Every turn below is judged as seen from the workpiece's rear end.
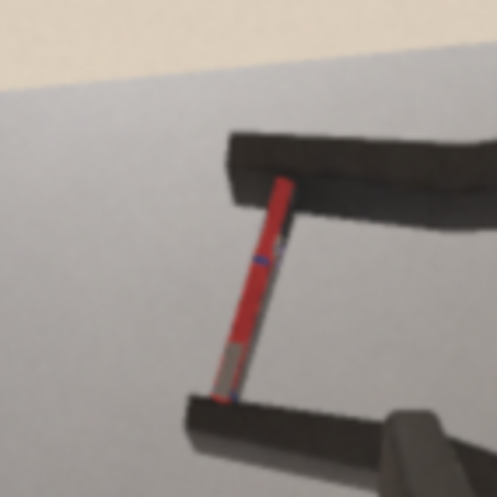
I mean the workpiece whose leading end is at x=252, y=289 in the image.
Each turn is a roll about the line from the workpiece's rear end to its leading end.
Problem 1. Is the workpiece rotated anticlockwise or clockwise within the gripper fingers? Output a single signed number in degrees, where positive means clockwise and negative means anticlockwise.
-8

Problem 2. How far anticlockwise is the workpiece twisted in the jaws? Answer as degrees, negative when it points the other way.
8
